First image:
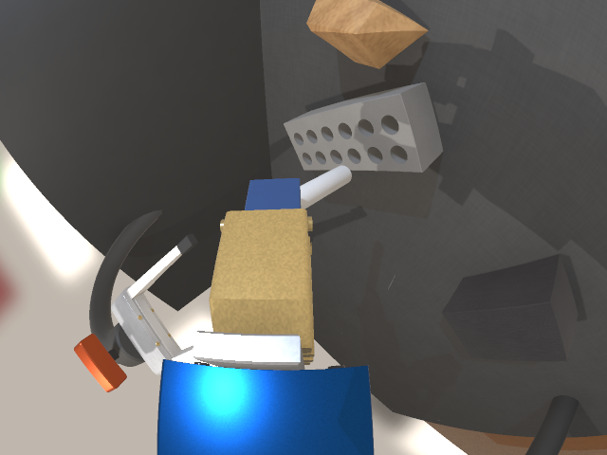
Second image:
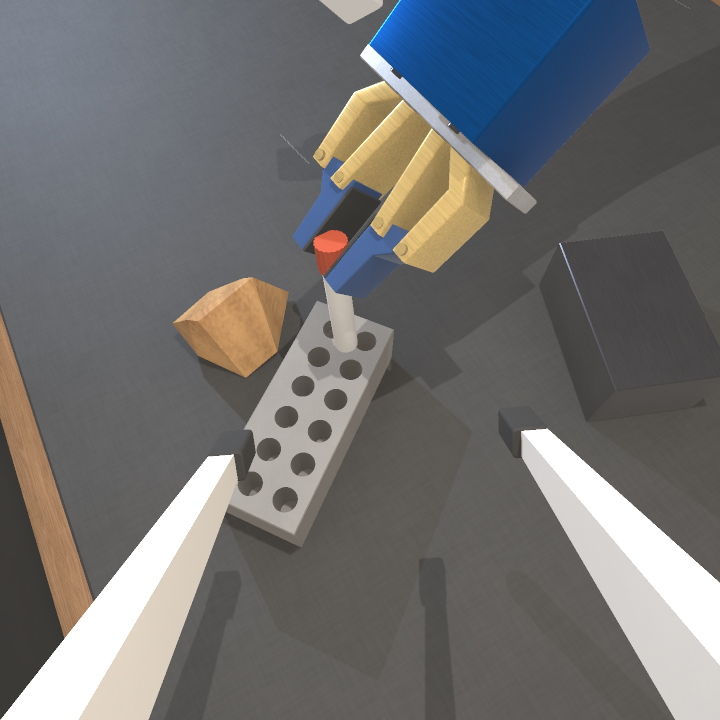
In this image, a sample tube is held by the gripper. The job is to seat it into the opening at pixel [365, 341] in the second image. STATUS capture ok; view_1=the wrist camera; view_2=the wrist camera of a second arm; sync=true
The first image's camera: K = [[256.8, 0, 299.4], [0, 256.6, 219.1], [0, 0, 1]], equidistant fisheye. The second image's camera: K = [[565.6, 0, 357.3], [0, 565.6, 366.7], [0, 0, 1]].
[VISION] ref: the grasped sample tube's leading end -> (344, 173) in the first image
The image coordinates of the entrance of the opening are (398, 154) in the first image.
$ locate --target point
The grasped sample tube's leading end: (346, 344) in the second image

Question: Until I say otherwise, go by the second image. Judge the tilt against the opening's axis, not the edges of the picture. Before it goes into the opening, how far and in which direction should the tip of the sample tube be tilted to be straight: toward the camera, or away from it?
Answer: 11° away from the camera
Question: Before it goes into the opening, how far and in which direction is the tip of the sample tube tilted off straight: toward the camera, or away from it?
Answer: 11° toward the camera
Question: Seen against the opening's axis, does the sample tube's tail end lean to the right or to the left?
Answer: Left
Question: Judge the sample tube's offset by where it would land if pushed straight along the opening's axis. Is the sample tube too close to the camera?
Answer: Yes.
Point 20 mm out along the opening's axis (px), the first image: (381, 168)
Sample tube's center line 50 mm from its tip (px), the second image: (335, 270)
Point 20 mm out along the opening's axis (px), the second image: (365, 322)
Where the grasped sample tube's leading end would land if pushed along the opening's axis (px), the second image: (347, 370)
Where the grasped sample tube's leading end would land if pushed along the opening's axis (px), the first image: (372, 153)
